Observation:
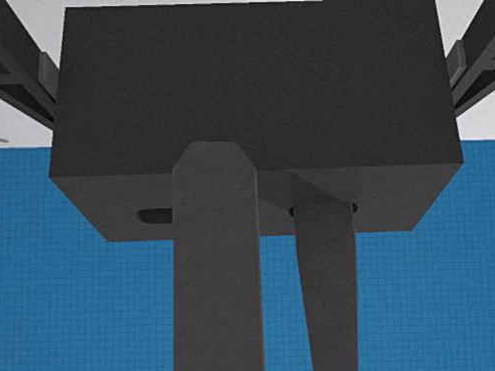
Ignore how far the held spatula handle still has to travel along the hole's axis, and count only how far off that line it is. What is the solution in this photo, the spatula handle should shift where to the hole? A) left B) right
A

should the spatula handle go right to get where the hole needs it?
no

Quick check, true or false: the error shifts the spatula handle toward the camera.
True

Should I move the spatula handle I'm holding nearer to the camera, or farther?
I should move it farther.

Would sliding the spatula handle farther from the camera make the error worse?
No

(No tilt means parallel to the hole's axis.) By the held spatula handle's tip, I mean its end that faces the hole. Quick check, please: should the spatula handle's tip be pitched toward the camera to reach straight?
No

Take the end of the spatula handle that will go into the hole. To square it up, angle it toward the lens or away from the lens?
Away from the lens

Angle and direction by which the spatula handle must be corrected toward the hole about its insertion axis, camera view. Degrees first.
5° counterclockwise

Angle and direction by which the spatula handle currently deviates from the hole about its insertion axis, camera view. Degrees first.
5° clockwise

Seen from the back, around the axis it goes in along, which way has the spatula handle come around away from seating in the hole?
Clockwise
